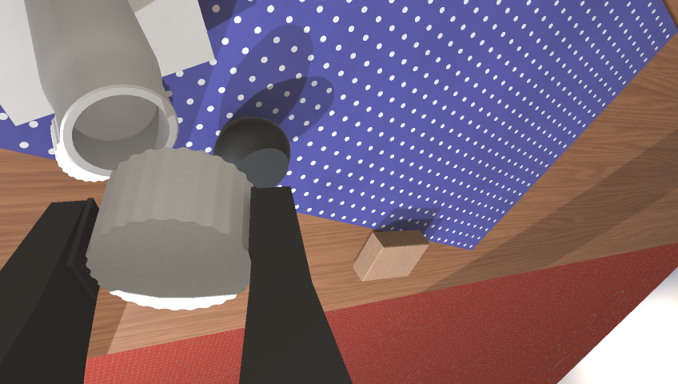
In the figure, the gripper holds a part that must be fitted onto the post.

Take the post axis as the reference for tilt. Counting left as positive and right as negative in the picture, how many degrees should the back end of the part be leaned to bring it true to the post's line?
-22°
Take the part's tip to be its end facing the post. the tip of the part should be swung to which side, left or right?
left
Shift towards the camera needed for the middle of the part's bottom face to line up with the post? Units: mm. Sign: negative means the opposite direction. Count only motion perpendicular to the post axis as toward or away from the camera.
+3.6
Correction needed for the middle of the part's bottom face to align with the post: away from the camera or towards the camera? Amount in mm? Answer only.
Towards, 3.6 mm
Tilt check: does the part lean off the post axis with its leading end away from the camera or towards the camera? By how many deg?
Towards, 1°
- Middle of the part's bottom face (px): (184, 200)
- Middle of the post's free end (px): (123, 134)
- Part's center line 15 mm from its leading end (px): (174, 263)
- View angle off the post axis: 36°
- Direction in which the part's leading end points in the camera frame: [-0.09, -0.74, 0.67]
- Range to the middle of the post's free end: 11.9 cm
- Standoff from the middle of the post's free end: 21.2 mm
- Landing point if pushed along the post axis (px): (158, 138)
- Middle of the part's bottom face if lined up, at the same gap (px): (145, 199)
